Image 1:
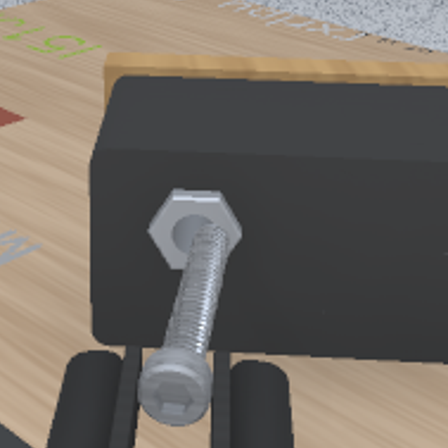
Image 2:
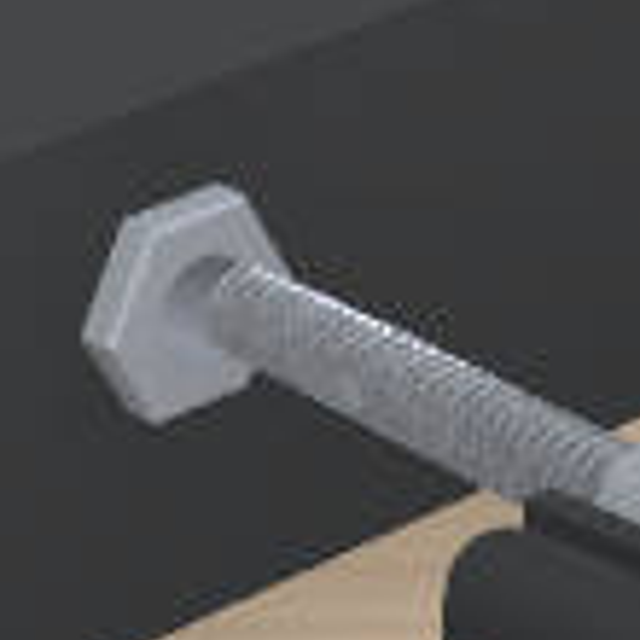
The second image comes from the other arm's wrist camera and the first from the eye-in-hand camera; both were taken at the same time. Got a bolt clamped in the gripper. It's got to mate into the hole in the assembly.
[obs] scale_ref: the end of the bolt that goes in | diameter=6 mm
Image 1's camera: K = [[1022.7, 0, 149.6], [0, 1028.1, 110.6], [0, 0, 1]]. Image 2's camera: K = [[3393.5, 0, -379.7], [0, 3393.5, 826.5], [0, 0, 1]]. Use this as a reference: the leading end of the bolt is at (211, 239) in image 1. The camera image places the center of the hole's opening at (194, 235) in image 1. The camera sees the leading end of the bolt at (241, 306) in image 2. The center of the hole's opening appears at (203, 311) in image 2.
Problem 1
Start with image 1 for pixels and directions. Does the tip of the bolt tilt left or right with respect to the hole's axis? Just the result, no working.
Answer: Right
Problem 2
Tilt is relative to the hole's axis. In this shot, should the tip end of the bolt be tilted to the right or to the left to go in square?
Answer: It should be tilted to the left.
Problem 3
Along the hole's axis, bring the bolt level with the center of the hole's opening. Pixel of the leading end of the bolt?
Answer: (212, 238)
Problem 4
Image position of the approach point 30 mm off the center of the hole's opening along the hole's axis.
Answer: (187, 343)
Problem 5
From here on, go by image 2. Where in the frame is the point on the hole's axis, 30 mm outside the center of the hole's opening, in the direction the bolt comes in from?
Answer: (564, 461)
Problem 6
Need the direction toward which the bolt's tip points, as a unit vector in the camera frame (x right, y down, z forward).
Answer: [-0.46, -0.43, 0.78]
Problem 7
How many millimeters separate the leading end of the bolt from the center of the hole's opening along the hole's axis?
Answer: 0 mm
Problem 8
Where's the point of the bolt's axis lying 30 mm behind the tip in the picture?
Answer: (564, 470)
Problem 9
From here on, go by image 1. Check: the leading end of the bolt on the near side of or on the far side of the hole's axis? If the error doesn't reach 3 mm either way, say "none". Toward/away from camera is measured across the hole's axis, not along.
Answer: none
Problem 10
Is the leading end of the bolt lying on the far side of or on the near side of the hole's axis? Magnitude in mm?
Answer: 0 mm
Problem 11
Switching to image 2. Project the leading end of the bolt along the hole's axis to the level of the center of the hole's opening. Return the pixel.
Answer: (236, 304)
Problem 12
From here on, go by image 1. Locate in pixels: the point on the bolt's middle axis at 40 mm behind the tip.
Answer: (174, 392)
